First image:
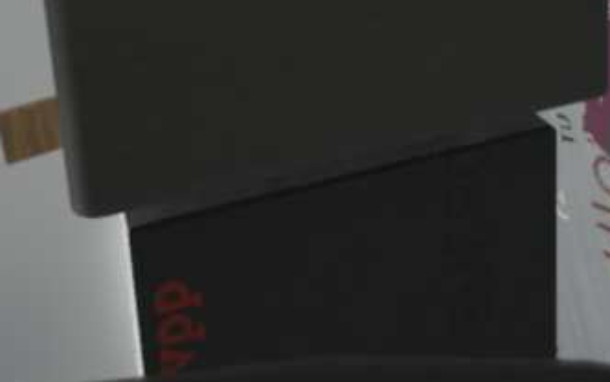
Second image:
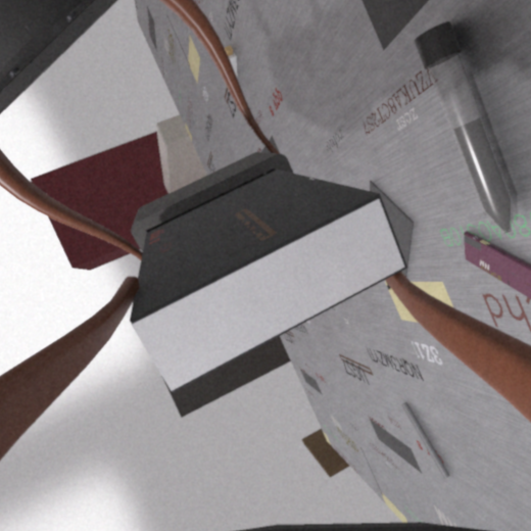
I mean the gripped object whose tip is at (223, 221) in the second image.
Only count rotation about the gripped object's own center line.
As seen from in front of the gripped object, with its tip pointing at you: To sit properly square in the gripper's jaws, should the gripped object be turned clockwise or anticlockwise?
Anticlockwise
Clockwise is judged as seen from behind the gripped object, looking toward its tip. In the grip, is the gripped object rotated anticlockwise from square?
Yes
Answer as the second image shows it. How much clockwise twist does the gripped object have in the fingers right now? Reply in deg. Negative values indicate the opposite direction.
-22
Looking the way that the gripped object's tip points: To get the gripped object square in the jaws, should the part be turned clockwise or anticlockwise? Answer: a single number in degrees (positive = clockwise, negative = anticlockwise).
22
